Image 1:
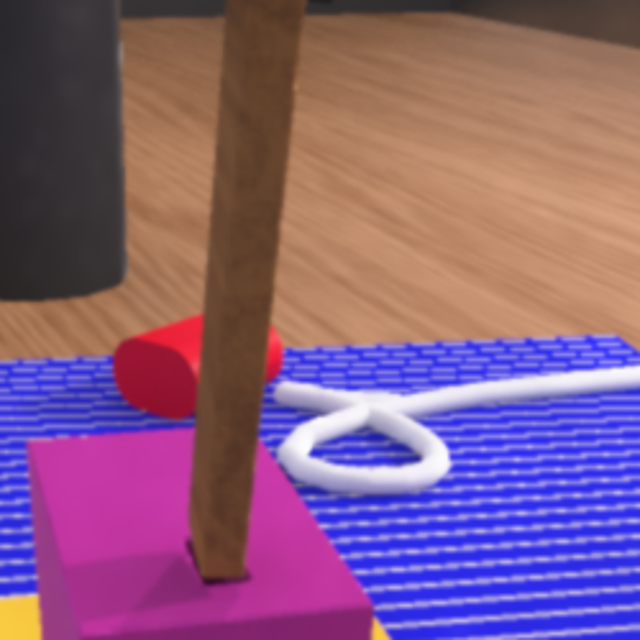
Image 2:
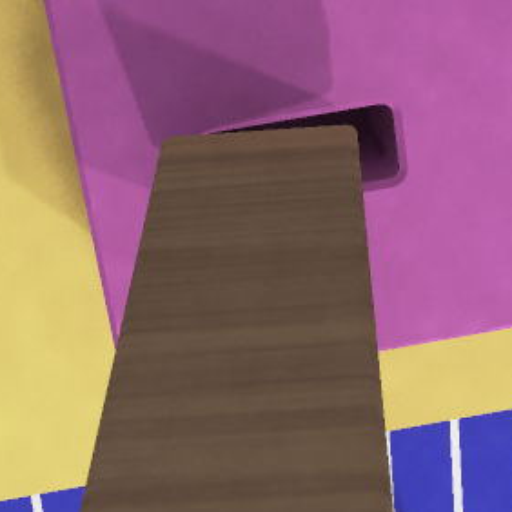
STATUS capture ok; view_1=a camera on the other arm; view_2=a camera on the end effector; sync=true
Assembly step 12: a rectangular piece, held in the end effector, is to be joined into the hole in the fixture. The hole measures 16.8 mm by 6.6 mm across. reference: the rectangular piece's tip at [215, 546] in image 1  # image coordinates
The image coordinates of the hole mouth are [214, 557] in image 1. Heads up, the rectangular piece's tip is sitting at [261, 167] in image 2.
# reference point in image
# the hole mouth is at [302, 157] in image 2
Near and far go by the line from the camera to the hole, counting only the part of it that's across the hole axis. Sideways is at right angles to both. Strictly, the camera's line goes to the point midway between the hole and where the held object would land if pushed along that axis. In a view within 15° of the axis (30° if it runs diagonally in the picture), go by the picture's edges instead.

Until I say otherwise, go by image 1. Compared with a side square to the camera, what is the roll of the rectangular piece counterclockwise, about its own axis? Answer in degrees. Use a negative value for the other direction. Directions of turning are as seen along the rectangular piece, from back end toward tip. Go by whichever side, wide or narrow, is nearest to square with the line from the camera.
+10.8
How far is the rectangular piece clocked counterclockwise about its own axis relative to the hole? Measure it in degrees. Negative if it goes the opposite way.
-4.0
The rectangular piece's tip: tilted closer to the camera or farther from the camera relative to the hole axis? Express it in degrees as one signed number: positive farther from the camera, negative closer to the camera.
+6.3
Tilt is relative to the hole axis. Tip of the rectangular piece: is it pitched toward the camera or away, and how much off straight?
Away, 6.3°
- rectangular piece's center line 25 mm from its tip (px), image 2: [254, 278]
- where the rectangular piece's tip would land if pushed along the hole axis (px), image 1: [215, 569]
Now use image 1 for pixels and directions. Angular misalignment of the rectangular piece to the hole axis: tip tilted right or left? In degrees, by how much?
4.5° left
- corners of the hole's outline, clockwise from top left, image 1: [182, 536], [223, 533], [248, 580], [204, 584]
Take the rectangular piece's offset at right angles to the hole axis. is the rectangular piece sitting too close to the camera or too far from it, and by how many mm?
too close to the camera, 4.0 mm
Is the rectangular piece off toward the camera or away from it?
toward
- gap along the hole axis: 3.8 mm
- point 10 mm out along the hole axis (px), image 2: [316, 187]
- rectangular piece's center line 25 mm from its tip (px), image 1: [229, 389]
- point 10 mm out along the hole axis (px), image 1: [214, 496]
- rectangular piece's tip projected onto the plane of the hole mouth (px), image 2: [257, 156]
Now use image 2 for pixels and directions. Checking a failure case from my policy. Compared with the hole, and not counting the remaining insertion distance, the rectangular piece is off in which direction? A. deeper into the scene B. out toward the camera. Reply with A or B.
B
